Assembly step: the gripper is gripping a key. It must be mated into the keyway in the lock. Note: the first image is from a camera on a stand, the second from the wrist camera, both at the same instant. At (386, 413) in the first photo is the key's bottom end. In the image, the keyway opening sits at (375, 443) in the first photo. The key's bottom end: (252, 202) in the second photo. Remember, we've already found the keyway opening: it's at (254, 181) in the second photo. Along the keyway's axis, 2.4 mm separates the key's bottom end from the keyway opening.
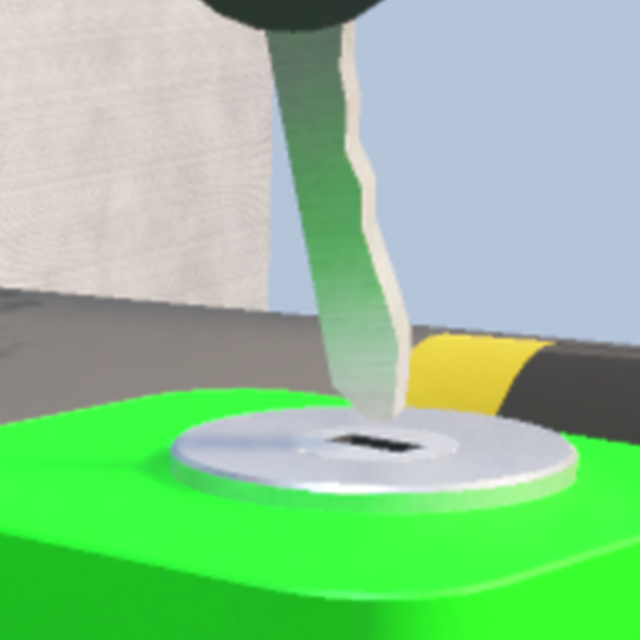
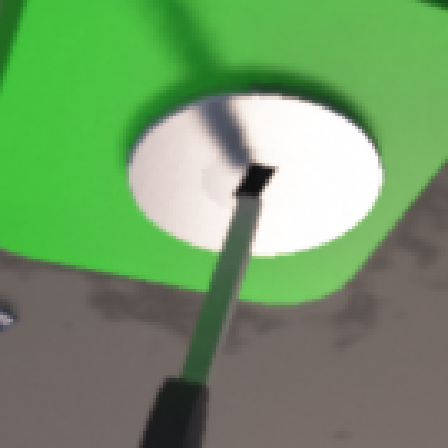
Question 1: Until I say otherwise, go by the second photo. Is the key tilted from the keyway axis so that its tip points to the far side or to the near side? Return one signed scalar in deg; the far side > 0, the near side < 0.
8.2
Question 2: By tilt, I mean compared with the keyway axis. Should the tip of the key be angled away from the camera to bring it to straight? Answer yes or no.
no
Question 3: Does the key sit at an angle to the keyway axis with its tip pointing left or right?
right
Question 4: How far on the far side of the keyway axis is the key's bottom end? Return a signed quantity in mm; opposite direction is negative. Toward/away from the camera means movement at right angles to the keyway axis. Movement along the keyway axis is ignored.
1
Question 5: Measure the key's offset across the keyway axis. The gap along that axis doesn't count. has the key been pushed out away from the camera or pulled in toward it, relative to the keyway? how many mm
pushed out away from the camera, 1 mm
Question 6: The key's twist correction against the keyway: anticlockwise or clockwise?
The twist correction is clockwise.
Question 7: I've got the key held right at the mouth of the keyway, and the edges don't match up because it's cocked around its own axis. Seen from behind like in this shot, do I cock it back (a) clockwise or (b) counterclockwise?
a
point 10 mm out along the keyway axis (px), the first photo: (378, 312)
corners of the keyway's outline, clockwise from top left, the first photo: (322, 440), (351, 433), (428, 446), (399, 454)
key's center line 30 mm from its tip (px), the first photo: (314, 29)
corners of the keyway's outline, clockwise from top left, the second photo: (251, 160), (280, 166), (257, 202), (230, 196)
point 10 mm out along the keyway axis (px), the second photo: (255, 249)
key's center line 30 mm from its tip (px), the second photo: (190, 401)
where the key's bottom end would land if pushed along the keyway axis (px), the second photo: (251, 186)
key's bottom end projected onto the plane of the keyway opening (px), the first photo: (385, 445)
